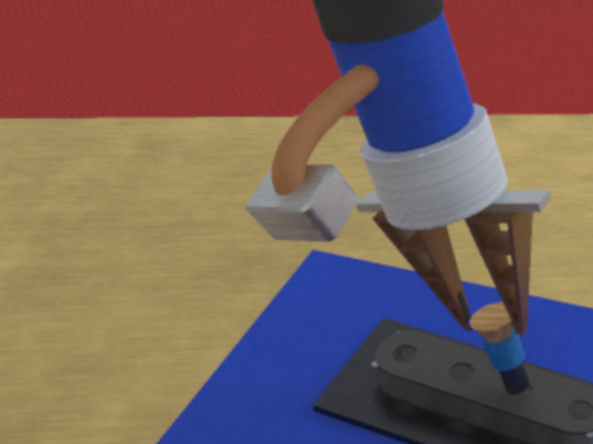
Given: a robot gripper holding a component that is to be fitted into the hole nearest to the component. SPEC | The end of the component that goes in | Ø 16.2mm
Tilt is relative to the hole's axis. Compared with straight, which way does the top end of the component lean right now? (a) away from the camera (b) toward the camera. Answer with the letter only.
a

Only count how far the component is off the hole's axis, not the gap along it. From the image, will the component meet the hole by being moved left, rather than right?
No

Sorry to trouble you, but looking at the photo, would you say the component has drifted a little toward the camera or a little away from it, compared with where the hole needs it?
toward

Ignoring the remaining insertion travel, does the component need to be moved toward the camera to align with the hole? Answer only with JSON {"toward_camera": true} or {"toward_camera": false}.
{"toward_camera": false}

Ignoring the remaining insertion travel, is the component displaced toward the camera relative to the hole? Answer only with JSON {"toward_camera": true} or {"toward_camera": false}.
{"toward_camera": true}

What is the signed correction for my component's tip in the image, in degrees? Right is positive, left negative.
-18°

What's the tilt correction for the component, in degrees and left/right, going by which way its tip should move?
18° left

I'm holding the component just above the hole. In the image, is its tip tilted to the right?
Yes
